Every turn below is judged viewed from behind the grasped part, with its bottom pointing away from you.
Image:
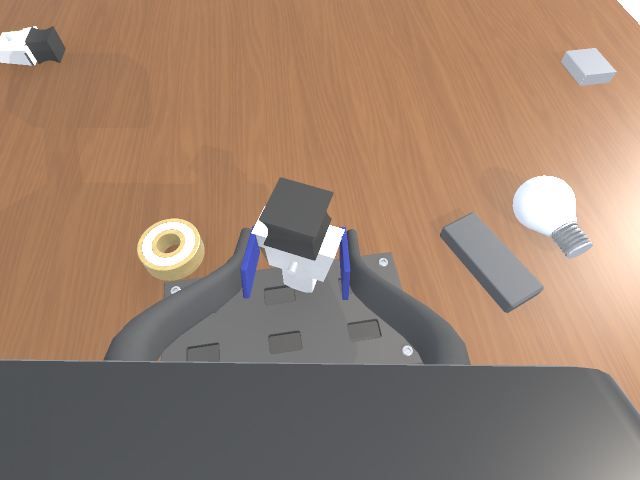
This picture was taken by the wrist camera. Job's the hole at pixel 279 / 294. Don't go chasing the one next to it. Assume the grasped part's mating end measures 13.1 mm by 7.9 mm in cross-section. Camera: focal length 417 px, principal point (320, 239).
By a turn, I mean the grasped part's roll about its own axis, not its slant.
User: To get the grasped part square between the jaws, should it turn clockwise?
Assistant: no

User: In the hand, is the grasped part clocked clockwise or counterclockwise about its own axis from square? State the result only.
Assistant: clockwise
